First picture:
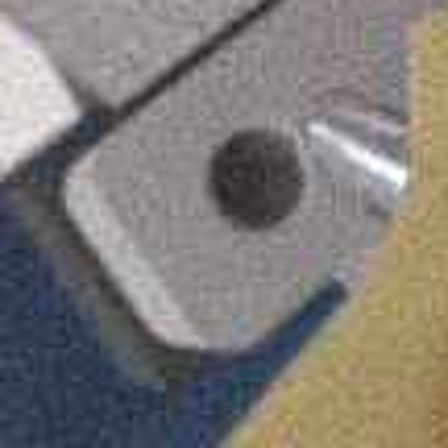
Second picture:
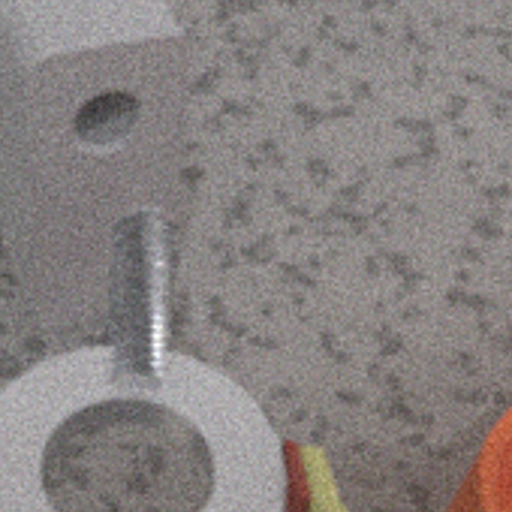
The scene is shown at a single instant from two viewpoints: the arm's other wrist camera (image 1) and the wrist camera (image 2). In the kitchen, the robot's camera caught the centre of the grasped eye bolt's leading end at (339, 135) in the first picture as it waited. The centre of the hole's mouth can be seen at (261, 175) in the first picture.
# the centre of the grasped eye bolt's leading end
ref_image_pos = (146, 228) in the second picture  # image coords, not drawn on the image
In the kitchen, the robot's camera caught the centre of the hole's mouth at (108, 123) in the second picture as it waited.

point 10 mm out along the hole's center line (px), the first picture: (280, 168)
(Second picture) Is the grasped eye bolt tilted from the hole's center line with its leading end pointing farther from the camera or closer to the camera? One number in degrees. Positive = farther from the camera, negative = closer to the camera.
11
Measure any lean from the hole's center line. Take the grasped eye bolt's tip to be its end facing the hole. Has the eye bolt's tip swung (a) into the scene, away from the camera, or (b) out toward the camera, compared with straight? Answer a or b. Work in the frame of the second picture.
a
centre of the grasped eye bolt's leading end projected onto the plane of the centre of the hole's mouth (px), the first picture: (298, 151)
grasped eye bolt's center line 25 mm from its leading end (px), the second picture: (136, 354)
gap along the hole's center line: 18.9 mm
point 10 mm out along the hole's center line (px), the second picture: (130, 165)
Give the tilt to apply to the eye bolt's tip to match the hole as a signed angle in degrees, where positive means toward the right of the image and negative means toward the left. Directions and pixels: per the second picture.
-22°
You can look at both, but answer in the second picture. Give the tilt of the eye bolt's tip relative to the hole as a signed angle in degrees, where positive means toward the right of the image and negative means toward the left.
+22°
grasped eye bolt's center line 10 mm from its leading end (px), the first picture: (387, 162)
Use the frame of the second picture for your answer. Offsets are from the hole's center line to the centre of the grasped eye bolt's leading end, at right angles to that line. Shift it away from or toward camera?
Toward
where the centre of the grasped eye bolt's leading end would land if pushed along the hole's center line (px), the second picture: (104, 147)
